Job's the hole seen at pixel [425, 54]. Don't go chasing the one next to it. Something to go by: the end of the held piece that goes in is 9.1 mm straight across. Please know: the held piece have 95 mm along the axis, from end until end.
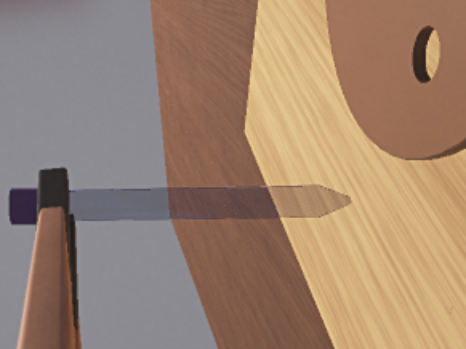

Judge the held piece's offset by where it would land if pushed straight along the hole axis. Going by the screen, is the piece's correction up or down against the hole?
The correction is up on the screen.
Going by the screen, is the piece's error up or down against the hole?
The error is down on the screen.
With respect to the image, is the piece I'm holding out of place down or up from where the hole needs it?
down
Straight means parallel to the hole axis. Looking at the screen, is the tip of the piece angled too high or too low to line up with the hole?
Too low
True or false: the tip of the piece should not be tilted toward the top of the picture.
False
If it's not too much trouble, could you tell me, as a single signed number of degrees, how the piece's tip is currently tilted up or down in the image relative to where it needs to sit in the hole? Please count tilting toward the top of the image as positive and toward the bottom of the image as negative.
-2°
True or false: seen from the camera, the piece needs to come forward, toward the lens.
True
